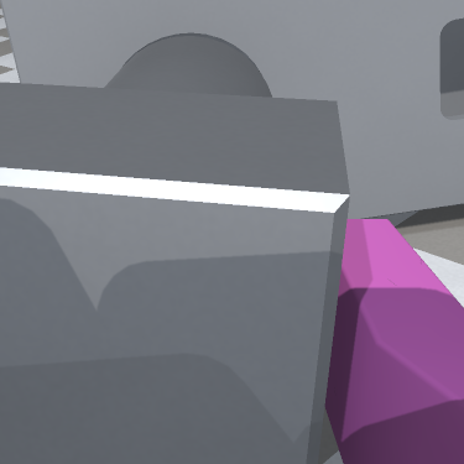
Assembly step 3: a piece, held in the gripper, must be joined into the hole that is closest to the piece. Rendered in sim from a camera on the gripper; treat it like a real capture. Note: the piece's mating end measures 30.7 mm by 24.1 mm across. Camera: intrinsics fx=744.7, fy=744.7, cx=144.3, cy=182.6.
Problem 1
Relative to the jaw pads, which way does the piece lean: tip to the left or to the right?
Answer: Right

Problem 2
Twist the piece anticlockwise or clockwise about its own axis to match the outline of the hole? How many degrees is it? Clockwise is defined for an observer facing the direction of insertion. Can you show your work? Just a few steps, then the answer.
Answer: Across its tip, its midline runs from [107, 115] to [275, 126]
Matched to the hole, that would run from [108, 128] to [275, 112]
So it's rolled about 10° clockwise
=> Anticlockwise, 10°

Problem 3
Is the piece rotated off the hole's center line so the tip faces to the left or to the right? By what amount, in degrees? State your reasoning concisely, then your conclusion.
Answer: Tip at [189, 120]
50 mm back along its center line: [131, 249]
If it were straight, that would be at [212, 262]
The difference has a component of 77.7 px to the left
At about 8.37 px/mm, that's 77.7 / 8.37 = 9.3 mm
Its tail end leans asin(9.3 / 50) = 11° that way, so its tip points to the right
=> Right, 11°

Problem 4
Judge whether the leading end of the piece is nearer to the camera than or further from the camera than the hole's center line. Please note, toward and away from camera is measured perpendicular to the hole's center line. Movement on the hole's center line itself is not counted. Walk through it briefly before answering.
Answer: Tip at [189, 120], hole at [188, 114]
Gap along the axis ≈ 7.5 mm
Pushed straight in, it lands at [187, 107]
Its miss has a component of 6.8 px nearer to the camera
Scale that way ≈ 5.0 px/mm
Offset = 6.8 / 5.0 = 1.4 mm
=> Nearer

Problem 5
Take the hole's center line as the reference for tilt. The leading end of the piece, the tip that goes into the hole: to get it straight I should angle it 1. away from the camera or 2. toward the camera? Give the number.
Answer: 2

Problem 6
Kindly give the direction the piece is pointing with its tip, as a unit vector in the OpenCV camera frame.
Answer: [0.19, -0.38, 0.90]

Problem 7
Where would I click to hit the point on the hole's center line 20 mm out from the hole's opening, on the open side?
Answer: [194, 153]

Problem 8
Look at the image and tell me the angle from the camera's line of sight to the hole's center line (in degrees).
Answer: 19°
